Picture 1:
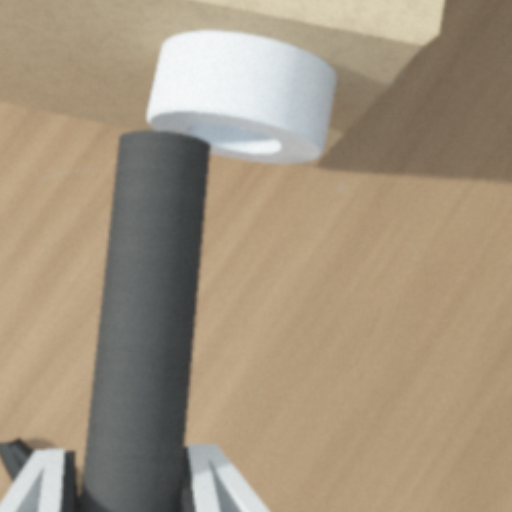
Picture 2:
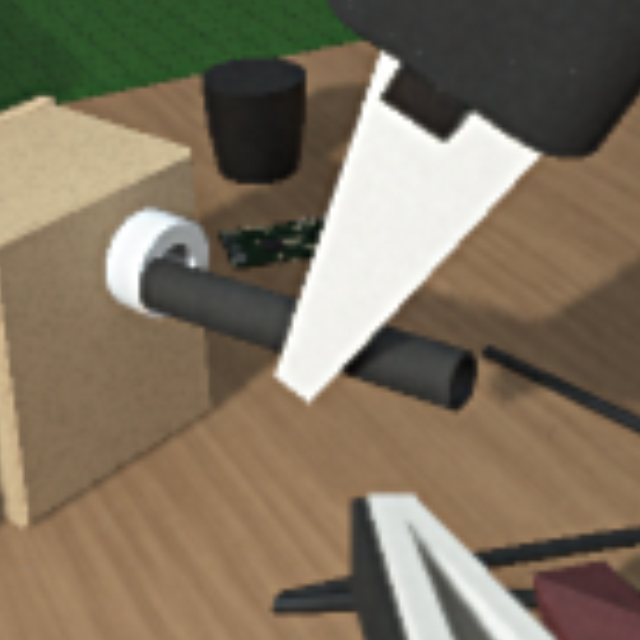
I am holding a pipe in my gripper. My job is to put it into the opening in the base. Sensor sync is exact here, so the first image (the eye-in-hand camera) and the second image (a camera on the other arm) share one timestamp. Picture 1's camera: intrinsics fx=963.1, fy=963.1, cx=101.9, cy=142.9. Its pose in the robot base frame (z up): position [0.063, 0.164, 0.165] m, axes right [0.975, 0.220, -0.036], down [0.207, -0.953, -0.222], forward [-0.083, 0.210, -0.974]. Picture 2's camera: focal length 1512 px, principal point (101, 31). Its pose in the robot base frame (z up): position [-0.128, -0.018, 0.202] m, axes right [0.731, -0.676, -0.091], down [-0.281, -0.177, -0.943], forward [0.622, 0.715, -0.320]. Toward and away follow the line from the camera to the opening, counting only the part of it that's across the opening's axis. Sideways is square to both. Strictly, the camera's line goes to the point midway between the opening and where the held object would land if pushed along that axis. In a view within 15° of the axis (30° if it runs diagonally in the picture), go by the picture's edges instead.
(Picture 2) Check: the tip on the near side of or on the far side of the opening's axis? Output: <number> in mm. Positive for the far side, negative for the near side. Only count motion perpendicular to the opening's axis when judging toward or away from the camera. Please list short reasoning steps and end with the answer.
Picture 2: tip at (155, 283), opening at (174, 270)
Picture 1: tip at (164, 142), opening at (233, 138)
Let g be the gap along the axis, d the offset away from picture 2's camera, and s the offset downward in picture 2
s ≈ 4.0 mm
In picture 2 it looks -2.7 mm out along the axis: 0.76 g + 0.65 d - 0.01 s = -2.7
In picture 1 it looks -8.1 mm across the axis (right is positive): 0.75 d - 0.66 s = -8.1
Solving: g = 2.7 mm, d = -7.3 mm
Answer: -7.3

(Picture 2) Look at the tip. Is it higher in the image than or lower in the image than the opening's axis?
lower

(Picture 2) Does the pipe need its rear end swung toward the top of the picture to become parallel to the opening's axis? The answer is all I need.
no

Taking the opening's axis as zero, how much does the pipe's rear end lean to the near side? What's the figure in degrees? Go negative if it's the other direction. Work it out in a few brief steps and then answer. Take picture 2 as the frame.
If it were straight, the pipe would be seen about 49° from end-on
It's seen about 54° from end-on
Its rear end leans 54 - 49 = 5° to the far side, so its tip points to the near side
Answer: -5

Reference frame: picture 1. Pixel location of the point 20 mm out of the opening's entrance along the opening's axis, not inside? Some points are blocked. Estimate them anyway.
(201, 298)

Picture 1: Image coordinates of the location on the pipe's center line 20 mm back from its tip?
(148, 306)

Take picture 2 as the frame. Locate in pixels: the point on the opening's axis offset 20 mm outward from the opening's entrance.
(244, 298)

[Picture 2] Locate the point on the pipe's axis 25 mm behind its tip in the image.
(253, 314)

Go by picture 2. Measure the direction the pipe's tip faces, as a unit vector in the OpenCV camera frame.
[-0.75, -0.14, 0.64]

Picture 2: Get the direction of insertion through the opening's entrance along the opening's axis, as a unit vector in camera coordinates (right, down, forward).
[-0.68, -0.18, 0.72]

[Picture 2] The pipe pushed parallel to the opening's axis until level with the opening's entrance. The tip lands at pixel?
(147, 279)

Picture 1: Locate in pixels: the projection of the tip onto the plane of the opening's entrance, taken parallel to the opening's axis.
(169, 122)

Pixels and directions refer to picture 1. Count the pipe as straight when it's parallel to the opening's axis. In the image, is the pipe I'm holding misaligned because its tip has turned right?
No

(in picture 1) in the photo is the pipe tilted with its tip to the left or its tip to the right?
left
